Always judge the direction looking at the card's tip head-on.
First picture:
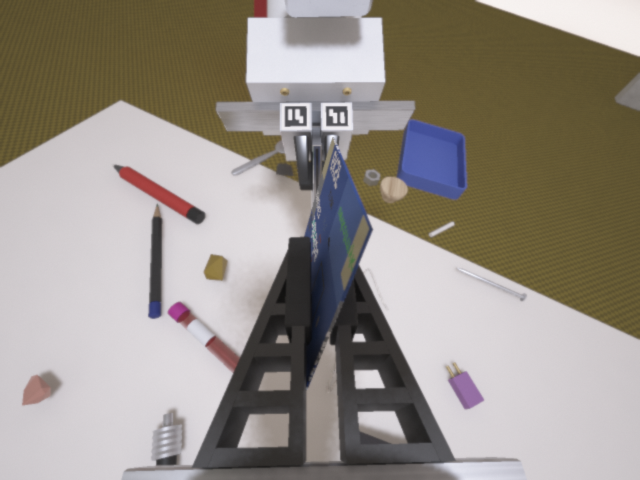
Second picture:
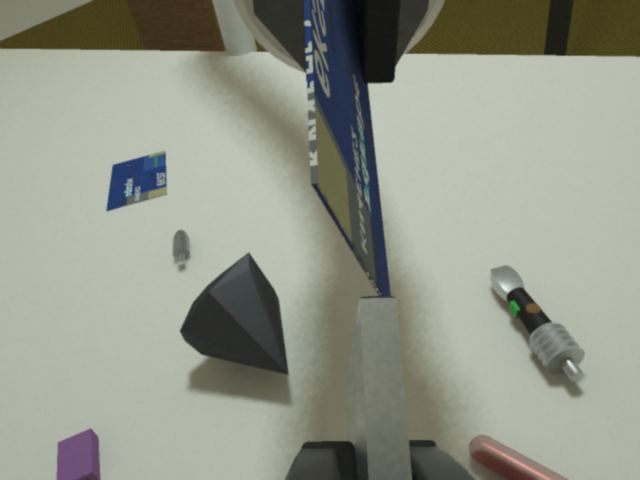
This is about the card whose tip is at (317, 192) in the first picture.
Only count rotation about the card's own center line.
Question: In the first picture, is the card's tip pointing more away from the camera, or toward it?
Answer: away
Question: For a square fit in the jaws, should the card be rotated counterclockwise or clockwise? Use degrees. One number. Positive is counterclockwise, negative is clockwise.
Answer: -16
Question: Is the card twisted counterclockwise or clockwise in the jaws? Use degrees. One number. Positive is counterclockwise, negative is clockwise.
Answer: 16
